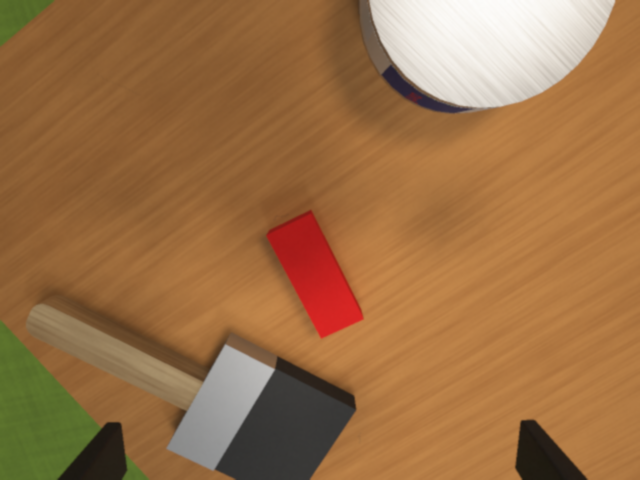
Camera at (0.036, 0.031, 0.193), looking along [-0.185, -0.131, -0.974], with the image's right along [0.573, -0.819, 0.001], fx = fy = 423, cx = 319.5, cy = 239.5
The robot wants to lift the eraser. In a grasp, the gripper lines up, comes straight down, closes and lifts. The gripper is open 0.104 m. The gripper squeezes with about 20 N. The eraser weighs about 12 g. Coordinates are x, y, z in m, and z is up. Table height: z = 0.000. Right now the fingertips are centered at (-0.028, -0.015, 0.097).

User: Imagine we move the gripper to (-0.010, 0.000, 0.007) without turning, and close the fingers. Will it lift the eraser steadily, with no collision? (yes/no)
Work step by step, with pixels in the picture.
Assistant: Open fingertips: (203, 266) and (430, 265)
Their height above the table: 0.007 m
Way in: clear.
The fingers overlap it by 0.005 m from their tips.
Width at the pads: 0.029 m
Once gripped, the pads press on it head-on.
Weight: about 12 g
Center of mass: (316, 274), 0.005 m horizontally from the middle of where it's gripped
The pads can hold that.
Answer: yes

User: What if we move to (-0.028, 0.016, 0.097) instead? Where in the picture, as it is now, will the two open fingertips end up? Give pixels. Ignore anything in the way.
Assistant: (19, 388) and (427, 386)

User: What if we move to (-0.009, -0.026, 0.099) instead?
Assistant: (197, 424) and (606, 422)

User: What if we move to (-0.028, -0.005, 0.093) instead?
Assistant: (102, 419) and (485, 416)

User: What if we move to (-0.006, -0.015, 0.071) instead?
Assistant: (198, 340) and (528, 338)

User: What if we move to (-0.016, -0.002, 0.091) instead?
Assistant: (114, 376) and (500, 374)
